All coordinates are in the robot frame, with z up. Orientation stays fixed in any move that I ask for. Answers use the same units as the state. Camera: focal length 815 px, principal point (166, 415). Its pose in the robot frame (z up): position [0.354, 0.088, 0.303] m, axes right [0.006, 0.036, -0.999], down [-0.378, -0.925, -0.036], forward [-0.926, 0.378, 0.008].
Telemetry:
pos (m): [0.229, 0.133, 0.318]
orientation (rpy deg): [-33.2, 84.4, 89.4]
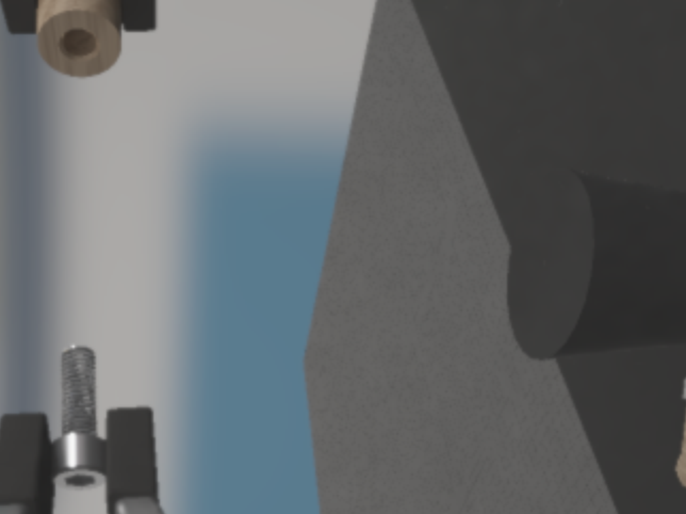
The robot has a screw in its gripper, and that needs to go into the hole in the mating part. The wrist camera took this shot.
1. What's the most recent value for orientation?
[-33.2, 84.4, 89.4]
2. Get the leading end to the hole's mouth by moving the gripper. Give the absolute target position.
[0.229, 0.202, 0.323]
